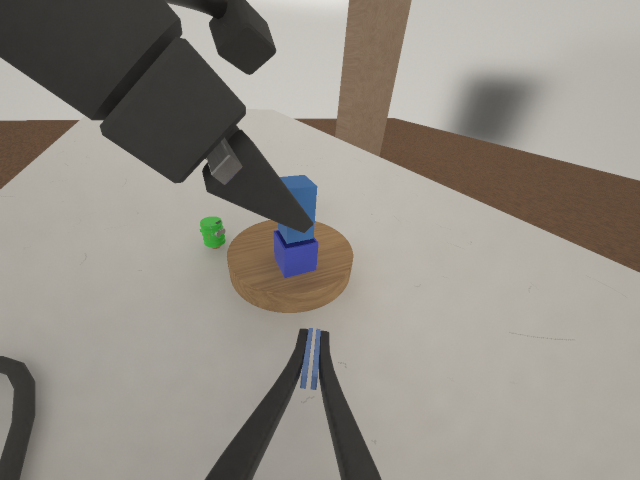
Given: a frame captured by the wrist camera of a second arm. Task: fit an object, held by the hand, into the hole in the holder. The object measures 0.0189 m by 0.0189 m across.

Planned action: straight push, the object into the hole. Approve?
Yes. It's lined up and straight, so push it straight in.

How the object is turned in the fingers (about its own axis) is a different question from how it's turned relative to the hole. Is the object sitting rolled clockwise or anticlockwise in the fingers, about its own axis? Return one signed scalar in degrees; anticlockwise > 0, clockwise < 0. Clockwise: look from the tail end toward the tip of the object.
0

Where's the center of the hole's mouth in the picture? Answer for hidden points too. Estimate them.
(295, 236)

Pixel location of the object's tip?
(295, 234)

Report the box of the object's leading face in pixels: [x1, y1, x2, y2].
[279, 225, 312, 243]

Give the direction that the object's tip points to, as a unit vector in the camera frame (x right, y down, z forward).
[-0.07, 0.82, 0.56]

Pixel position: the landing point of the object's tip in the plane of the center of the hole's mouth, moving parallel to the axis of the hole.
(295, 236)

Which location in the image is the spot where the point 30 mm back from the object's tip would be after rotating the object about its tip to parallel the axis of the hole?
(296, 193)

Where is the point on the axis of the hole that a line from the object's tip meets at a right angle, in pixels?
(295, 234)
